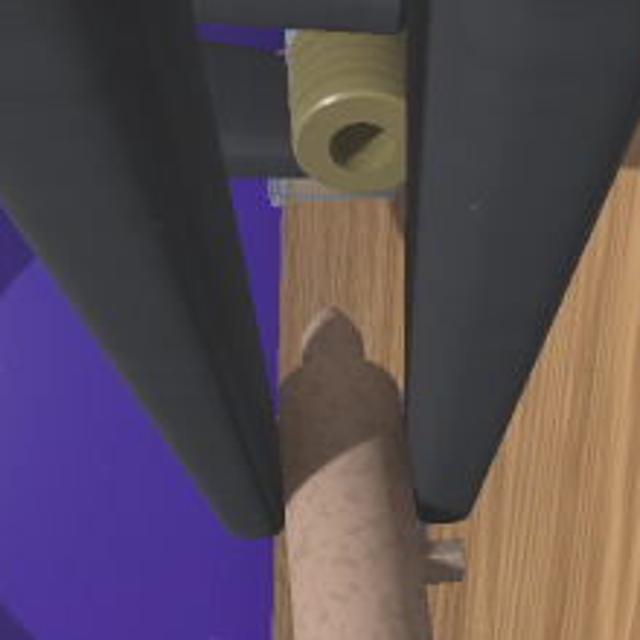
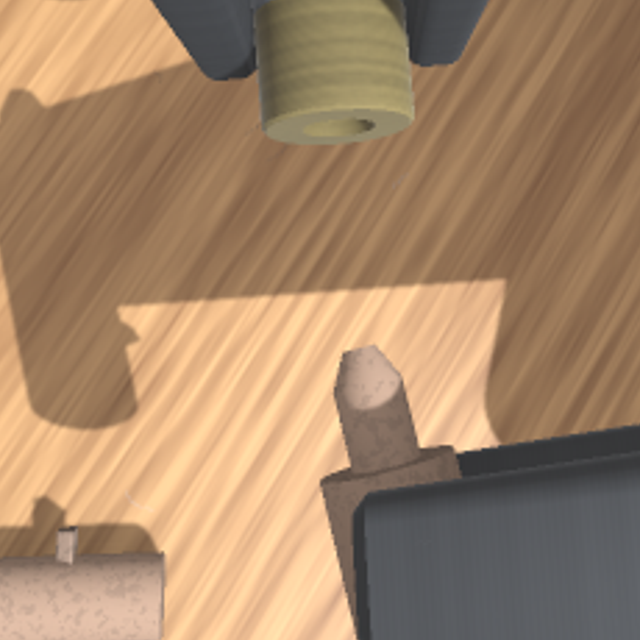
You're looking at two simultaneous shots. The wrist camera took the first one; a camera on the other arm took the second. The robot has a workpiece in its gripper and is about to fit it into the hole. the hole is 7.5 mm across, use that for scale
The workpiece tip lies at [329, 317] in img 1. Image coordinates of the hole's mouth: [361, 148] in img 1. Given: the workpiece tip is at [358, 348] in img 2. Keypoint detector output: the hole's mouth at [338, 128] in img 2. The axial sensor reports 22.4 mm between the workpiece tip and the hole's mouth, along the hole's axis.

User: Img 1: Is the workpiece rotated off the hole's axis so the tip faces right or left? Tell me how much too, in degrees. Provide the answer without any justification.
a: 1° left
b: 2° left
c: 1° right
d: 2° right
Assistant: b
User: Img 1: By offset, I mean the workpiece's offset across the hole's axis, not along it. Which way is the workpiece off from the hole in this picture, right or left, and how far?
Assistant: Left, 5.1 mm
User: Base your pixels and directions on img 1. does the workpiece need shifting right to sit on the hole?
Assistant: yes
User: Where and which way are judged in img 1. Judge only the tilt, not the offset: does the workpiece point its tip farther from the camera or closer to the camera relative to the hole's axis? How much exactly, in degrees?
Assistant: farther, 9°
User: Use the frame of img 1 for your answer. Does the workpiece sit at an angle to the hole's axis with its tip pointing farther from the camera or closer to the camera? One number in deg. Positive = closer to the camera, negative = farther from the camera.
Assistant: -9
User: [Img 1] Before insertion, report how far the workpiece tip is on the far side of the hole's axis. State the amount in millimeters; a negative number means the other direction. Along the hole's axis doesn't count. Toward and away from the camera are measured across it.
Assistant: -0.7
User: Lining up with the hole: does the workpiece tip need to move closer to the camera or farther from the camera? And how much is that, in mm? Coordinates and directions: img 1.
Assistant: farther, 0.7 mm
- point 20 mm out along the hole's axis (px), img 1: [374, 299]
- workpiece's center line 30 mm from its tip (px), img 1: [355, 556]
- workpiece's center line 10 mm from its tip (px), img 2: [384, 453]
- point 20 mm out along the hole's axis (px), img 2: [355, 324]
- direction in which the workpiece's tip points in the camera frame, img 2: [-0.24, -0.96, 0.11]
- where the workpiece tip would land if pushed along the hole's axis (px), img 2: [338, 115]
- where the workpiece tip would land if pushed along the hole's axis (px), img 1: [316, 145]
